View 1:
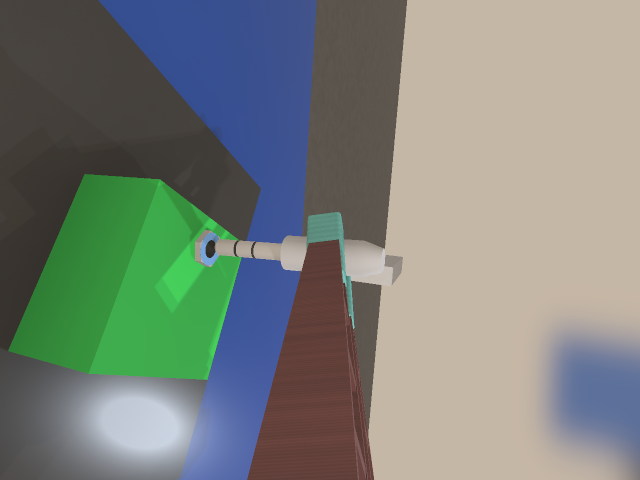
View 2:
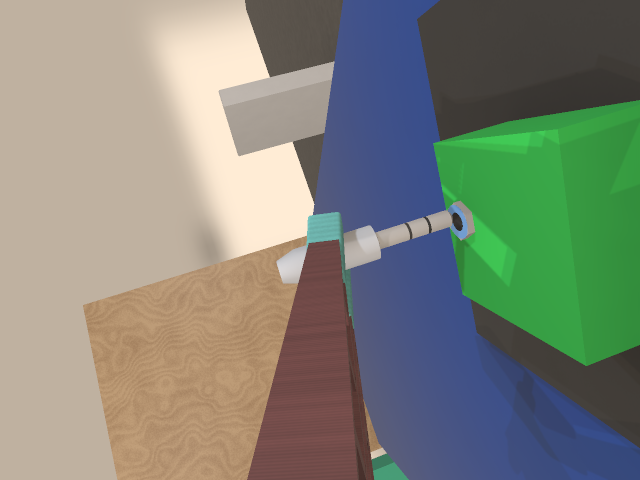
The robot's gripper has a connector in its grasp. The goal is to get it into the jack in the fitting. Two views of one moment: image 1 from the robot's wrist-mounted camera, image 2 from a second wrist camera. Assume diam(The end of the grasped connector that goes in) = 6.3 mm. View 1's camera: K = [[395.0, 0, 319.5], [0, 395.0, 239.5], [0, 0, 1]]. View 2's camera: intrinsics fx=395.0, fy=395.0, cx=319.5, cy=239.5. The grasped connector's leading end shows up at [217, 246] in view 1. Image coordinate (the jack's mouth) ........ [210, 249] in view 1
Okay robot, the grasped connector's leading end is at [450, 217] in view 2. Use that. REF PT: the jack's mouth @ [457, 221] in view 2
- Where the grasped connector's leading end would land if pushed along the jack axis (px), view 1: [214, 246]
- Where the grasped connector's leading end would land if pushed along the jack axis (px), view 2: [453, 216]
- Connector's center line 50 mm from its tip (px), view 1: [339, 256]
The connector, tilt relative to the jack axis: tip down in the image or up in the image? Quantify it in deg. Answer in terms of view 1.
Down, 2 degrees
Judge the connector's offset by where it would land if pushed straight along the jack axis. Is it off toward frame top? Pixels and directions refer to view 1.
Yes
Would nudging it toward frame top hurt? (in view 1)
Yes
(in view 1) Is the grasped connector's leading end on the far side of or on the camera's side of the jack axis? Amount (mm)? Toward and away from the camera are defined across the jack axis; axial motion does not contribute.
Far side, 2.2 mm
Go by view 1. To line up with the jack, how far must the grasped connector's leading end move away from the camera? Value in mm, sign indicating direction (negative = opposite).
-2.2
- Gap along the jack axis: 1.6 mm
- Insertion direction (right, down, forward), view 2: [0.95, -0.30, 0.14]
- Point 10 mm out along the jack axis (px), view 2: [432, 229]
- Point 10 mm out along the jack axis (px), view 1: [232, 252]
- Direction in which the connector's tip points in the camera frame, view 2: [0.95, -0.30, 0.10]
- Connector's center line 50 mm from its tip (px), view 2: [321, 258]
